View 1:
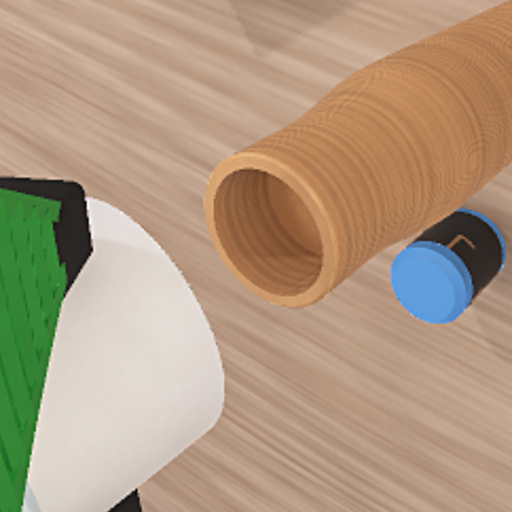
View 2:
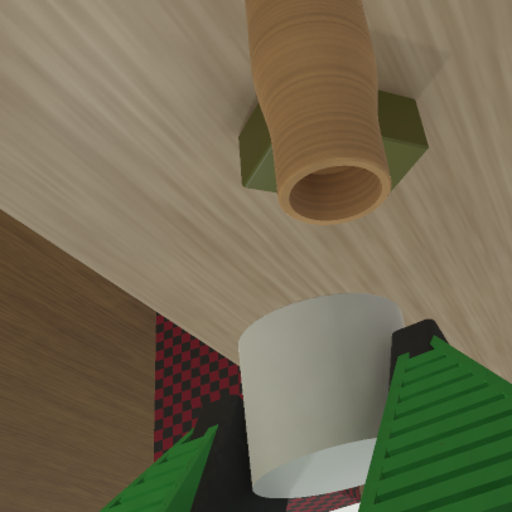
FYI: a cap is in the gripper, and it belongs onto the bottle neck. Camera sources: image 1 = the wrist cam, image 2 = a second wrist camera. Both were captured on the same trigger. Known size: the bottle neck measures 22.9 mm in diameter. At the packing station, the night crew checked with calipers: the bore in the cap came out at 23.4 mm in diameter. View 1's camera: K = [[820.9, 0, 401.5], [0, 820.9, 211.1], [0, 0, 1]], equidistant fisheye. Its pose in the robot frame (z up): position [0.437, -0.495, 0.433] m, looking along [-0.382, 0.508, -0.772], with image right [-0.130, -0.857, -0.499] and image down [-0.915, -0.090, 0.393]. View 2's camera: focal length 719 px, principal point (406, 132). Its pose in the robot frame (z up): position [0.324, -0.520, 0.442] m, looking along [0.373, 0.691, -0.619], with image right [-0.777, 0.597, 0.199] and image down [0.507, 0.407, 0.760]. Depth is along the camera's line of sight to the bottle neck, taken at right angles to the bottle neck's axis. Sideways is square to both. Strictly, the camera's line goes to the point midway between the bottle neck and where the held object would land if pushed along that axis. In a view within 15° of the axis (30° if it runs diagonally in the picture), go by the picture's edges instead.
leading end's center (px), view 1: (128, 320)
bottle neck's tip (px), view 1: (265, 234)
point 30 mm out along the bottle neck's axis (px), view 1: (100, 346)
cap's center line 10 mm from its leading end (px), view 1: (55, 368)
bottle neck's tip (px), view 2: (336, 194)
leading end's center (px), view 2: (321, 330)
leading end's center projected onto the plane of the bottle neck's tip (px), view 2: (303, 194)
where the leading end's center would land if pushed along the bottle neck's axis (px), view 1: (292, 211)
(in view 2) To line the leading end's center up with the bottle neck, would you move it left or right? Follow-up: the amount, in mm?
right, 6 mm
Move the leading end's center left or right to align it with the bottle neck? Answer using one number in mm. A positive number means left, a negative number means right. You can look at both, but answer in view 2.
-6
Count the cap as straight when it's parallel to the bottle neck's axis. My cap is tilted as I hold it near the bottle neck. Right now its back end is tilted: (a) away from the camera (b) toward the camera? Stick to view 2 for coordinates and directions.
a
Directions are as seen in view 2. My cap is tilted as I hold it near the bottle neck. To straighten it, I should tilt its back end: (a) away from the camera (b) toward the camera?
b
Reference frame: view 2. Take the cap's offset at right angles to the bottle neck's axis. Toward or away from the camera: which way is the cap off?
Toward the camera
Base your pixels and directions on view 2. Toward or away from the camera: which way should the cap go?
Away from the camera
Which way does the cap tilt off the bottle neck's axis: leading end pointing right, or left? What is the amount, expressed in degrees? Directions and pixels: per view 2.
left, 2 degrees
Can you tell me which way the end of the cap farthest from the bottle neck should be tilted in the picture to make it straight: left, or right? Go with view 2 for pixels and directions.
Left
